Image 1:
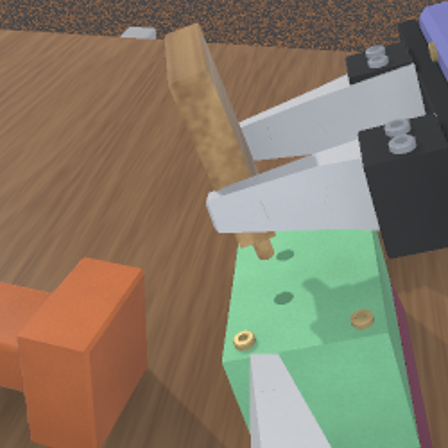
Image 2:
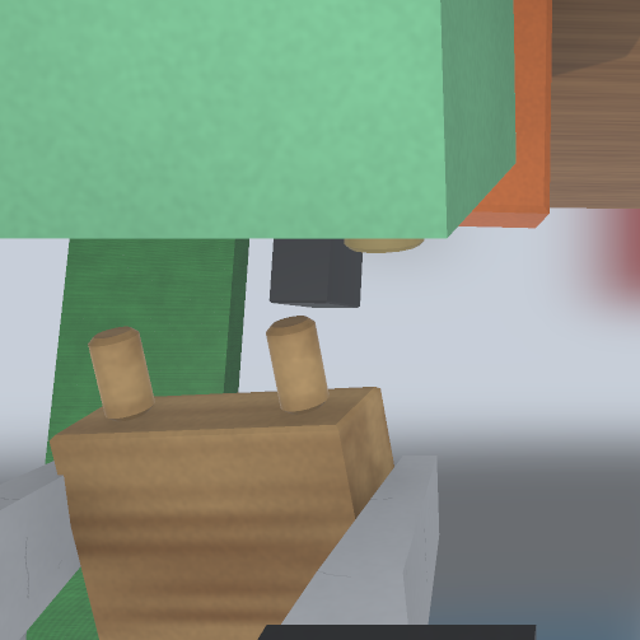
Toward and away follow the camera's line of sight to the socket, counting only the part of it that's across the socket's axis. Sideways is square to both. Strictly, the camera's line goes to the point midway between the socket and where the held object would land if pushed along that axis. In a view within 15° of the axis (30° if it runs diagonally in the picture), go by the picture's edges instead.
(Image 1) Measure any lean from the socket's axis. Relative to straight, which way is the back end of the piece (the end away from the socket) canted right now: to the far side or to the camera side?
Camera side

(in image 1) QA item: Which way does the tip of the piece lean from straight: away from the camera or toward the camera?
The tip leans 6° away from the camera.

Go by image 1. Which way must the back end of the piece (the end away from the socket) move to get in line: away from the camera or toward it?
Away from the camera

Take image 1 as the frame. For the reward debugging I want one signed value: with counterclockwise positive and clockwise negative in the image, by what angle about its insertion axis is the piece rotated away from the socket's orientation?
10°

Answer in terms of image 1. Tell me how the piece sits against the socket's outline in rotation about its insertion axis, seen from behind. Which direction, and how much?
Counterclockwise, 10 degrees

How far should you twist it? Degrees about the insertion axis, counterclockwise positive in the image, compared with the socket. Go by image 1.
-10

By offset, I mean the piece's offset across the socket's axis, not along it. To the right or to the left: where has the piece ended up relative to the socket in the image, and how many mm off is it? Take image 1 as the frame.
To the left, 2.3 mm

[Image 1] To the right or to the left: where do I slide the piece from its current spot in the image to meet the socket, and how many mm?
To the right, 2.3 mm

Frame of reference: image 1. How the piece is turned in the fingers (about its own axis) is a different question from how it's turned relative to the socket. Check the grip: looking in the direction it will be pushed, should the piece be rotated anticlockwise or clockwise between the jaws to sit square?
It should be rotated clockwise between the jaws.

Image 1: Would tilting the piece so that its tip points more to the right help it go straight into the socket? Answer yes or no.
no

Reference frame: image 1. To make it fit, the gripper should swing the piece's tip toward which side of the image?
Left
